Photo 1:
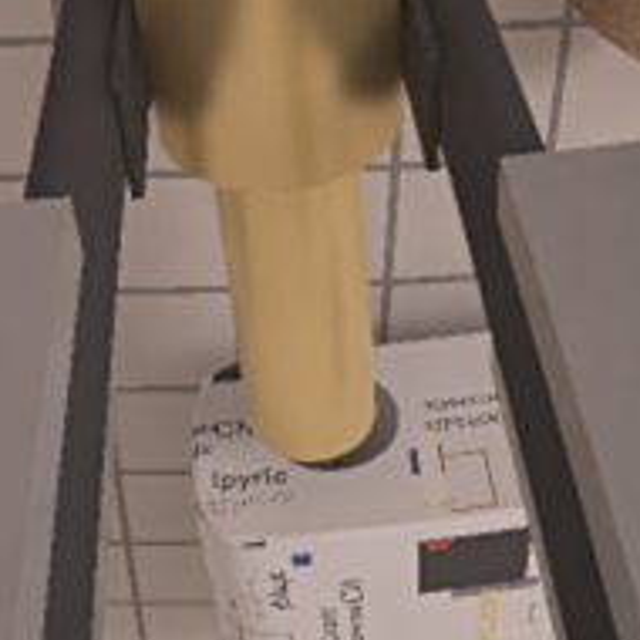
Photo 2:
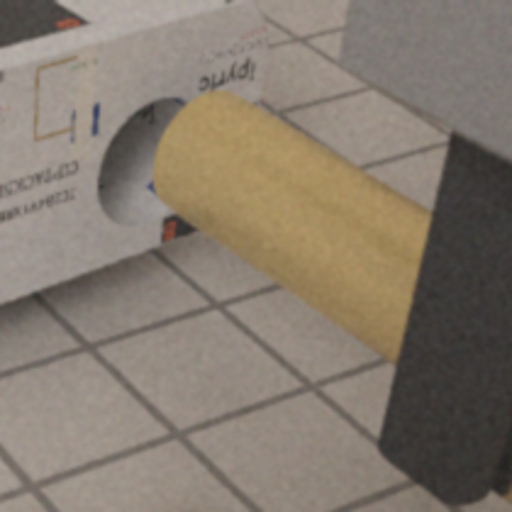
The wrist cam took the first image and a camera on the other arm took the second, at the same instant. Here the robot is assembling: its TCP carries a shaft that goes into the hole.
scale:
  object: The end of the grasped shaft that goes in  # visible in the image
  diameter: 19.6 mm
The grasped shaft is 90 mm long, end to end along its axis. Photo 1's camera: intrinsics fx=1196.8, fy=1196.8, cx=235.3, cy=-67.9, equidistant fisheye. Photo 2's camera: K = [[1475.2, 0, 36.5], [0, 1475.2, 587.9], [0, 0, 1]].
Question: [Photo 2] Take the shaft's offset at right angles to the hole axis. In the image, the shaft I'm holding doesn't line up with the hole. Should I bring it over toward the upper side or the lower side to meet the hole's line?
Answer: lower
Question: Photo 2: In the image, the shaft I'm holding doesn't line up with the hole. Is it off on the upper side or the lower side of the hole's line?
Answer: upper
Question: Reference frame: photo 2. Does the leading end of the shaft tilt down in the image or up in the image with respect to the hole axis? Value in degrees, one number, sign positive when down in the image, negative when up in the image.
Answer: 0.0
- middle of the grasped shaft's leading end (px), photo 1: [311, 412]
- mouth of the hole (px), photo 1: [333, 420]
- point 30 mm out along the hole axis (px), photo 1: [322, 290]
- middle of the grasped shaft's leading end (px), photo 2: [202, 151]
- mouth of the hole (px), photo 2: [151, 163]
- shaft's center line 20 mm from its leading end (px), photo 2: [290, 208]
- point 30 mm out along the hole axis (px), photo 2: [278, 249]
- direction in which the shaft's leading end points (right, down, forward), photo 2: [-0.58, -0.58, 0.57]
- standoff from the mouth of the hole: 7.8 mm
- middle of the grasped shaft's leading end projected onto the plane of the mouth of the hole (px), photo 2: [170, 131]
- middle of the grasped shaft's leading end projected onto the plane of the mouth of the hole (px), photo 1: [315, 443]
